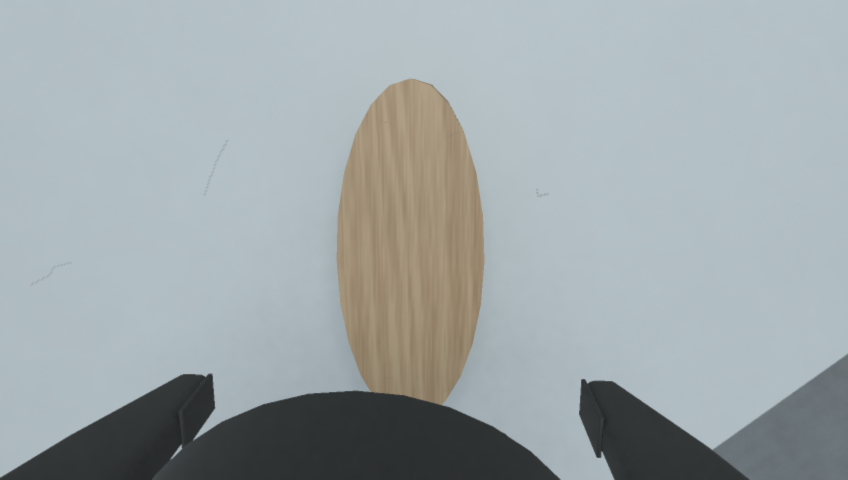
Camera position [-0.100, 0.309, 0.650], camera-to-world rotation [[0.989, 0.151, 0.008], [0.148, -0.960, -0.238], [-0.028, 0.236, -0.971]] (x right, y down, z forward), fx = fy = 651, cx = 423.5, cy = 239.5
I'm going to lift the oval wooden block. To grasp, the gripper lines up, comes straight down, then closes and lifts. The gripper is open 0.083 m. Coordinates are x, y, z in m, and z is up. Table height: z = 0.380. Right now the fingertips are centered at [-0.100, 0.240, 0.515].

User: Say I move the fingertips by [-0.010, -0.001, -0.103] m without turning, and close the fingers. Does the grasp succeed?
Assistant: Yes

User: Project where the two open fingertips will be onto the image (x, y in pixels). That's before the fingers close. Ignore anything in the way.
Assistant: [279, 265] and [496, 267]

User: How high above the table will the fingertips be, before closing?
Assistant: 0.032 m

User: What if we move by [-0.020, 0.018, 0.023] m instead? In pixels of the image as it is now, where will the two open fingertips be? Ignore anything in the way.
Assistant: [71, 345] and [515, 352]

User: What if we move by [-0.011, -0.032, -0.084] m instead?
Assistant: [257, 360] and [485, 364]
